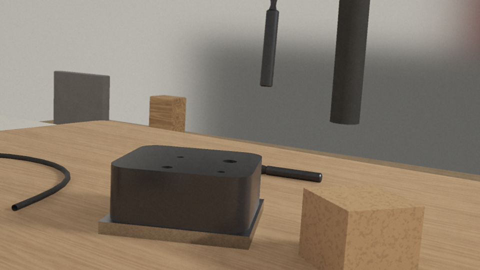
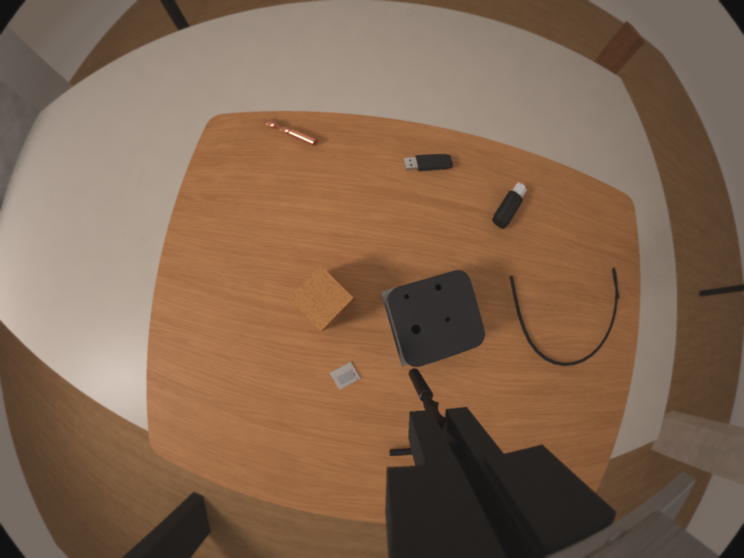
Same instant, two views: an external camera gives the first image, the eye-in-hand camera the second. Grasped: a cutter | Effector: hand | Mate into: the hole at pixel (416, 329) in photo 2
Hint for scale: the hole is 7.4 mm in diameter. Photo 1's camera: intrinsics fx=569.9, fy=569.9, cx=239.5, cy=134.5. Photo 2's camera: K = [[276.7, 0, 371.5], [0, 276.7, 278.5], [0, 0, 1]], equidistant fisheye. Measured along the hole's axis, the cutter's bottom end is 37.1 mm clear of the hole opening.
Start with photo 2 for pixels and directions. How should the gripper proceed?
Swing the cutter's back end 4 deg toward the top of the picture, pivoting on its leading end. Shift the cutter 7 mm right and 25 mm toward the top of the picture. Then slide it straight in.
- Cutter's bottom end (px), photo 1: [266, 86]
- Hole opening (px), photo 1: [229, 161]
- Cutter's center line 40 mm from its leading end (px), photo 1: [272, 10]
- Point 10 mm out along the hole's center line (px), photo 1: [230, 141]
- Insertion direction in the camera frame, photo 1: [-0.06, 0.99, 0.15]
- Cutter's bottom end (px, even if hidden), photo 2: [413, 373]
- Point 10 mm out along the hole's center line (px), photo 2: [418, 330]
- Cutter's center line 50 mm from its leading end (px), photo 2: [430, 404]
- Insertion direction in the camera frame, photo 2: [-0.01, 0.12, 0.99]
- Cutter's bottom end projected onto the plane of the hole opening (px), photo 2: [406, 362]
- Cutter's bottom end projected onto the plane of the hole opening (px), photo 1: [261, 155]
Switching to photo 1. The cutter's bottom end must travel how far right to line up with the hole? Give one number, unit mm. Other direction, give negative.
-16
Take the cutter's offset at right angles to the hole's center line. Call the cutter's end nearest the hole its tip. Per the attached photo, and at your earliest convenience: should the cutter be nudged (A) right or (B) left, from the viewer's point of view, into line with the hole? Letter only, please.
B
